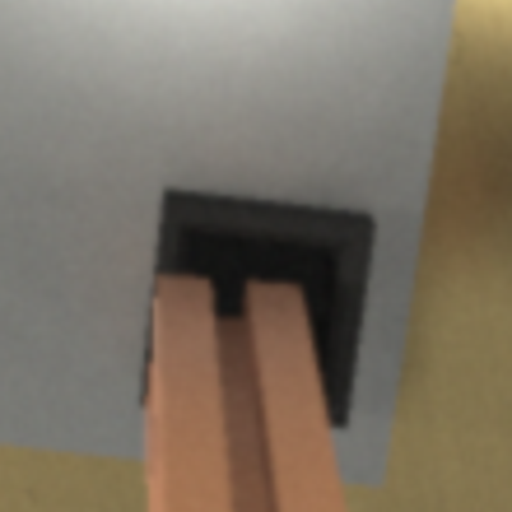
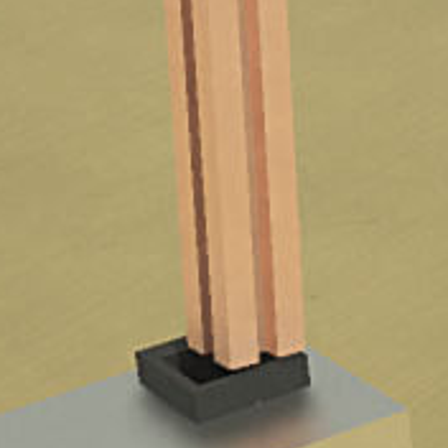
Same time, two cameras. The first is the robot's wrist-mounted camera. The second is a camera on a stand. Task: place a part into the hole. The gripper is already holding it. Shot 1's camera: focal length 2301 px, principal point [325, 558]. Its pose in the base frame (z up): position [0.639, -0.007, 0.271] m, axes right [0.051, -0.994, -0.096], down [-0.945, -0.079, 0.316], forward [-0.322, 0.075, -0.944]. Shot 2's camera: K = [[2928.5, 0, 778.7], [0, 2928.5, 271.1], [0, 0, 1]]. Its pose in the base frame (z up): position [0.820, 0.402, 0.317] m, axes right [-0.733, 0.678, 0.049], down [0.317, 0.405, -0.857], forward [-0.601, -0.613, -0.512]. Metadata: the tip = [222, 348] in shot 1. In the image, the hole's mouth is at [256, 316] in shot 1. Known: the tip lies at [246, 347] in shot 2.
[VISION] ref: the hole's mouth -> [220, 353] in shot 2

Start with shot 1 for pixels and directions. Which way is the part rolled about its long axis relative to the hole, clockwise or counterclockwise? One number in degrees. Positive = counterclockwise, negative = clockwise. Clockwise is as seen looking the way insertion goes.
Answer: 2
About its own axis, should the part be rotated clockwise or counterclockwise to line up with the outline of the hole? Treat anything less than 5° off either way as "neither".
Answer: neither
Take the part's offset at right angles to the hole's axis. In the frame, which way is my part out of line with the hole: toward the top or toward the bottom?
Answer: bottom
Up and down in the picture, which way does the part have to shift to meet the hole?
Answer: Up
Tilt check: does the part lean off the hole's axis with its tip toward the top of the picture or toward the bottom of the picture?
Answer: up
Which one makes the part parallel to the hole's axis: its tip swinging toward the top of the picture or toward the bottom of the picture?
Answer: down
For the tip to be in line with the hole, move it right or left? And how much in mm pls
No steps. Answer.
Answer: right, 3.7 mm
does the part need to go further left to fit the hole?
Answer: no
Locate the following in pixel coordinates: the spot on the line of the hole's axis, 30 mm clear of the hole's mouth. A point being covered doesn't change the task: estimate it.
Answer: [264, 392]
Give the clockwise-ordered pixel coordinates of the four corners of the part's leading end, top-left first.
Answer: [156, 275], [299, 285], [286, 418], [146, 409]
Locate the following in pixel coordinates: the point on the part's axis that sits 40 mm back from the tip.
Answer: [237, 497]
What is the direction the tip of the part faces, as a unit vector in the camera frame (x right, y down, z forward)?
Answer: [-0.08, -0.42, 0.90]
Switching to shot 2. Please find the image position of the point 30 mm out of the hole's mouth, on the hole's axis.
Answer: [199, 198]
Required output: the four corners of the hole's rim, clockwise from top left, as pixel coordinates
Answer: [158, 352], [239, 326], [282, 354], [201, 381]
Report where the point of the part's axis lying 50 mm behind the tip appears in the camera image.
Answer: [229, 76]
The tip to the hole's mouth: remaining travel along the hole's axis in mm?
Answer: 1.1 mm
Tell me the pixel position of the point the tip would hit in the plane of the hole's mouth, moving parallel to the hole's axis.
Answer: [247, 353]
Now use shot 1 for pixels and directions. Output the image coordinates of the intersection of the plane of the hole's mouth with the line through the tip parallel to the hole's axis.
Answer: [222, 345]
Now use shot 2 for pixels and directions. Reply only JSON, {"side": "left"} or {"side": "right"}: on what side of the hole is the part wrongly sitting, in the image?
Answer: {"side": "right"}
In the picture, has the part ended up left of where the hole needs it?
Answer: No
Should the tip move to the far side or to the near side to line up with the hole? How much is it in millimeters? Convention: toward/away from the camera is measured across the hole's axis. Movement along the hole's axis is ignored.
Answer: far side, 1.4 mm
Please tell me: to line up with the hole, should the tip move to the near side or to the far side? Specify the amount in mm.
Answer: far side, 1.4 mm
